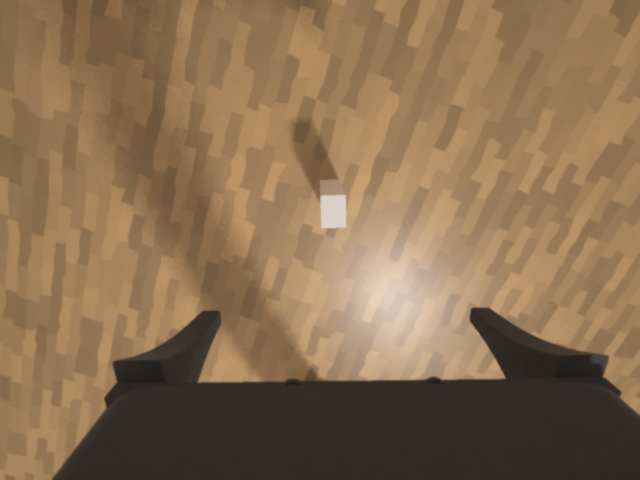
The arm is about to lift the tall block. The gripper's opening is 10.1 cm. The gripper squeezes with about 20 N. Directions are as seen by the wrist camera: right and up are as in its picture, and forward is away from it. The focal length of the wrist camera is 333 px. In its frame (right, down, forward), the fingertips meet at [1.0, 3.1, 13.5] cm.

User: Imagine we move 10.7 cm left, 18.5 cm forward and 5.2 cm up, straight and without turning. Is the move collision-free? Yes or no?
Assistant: Yes
